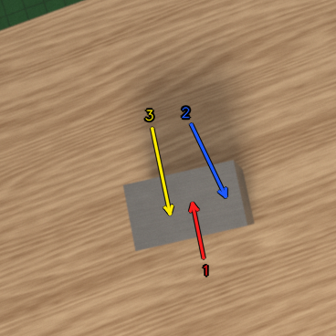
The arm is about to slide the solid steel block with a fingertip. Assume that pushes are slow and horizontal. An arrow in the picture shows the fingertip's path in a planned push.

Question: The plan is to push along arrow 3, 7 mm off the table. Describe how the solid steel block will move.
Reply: It slides, and turns counterclockwise by about 35° (seen from above).
